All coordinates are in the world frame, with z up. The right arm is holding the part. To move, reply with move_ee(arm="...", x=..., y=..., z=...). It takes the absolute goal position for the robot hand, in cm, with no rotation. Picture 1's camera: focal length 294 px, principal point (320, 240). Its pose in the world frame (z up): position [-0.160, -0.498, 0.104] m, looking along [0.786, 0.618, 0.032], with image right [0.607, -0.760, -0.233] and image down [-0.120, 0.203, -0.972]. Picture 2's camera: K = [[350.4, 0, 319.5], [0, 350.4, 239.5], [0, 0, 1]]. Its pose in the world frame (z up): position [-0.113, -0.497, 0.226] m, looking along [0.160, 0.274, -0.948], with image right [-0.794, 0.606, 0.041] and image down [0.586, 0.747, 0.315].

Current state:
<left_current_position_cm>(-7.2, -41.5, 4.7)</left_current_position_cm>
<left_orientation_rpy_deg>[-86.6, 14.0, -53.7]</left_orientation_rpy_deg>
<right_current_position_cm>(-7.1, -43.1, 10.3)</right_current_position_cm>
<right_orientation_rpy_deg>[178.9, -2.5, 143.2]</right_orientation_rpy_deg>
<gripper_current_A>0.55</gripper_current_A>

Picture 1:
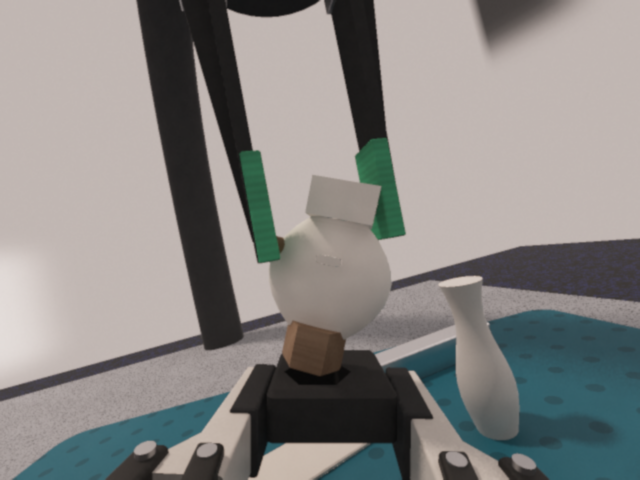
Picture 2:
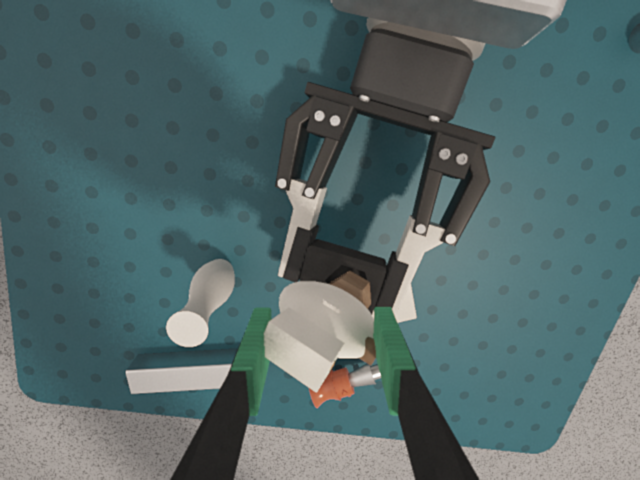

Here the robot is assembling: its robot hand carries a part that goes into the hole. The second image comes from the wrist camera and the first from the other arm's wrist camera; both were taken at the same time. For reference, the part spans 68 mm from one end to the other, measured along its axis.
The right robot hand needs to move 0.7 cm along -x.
move_ee(arm="right", x=-7.8, y=-43.1, z=10.3)
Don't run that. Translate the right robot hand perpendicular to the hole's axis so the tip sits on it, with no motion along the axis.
move_ee(arm="right", x=-6.9, y=-43.3, z=10.2)
